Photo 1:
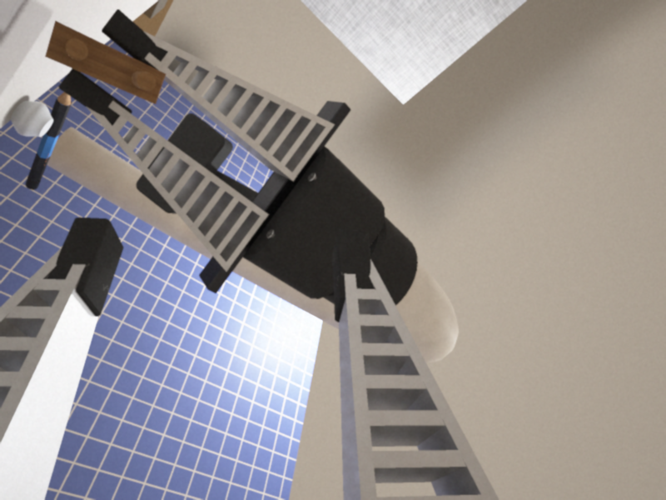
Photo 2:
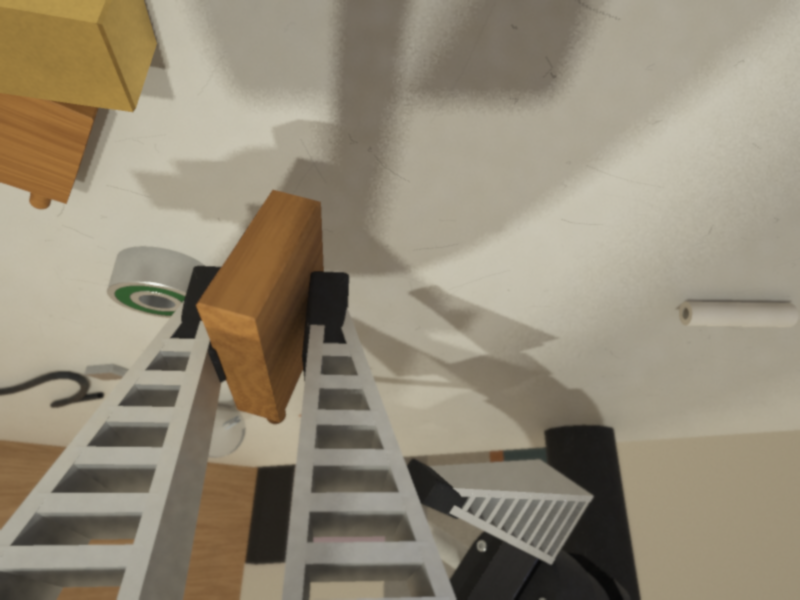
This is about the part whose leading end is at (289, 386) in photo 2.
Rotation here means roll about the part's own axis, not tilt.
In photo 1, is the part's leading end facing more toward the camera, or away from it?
toward
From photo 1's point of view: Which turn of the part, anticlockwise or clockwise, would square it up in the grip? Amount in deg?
clockwise, 16.4°
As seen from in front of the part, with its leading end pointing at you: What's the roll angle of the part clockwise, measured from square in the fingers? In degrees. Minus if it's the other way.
-16.4
